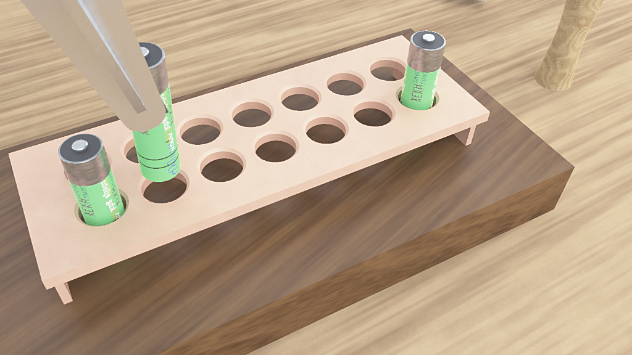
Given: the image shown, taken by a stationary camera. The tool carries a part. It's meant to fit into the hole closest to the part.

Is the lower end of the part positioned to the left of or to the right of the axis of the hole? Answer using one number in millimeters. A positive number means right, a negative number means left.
0.3

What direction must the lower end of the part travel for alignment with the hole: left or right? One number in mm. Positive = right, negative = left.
-0.3

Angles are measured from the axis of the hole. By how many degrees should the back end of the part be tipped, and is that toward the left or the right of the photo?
2.1°, toward the left.

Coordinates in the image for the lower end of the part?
[160, 168]

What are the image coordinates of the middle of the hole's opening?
[163, 184]

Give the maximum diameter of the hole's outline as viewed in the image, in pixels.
46 px

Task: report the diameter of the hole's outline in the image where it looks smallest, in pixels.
32 px

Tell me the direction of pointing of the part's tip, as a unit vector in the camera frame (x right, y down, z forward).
[-0.06, 0.67, 0.74]

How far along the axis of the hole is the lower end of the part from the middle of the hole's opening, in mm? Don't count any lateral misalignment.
8.8 mm

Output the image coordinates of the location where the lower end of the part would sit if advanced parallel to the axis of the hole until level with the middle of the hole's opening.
[164, 184]
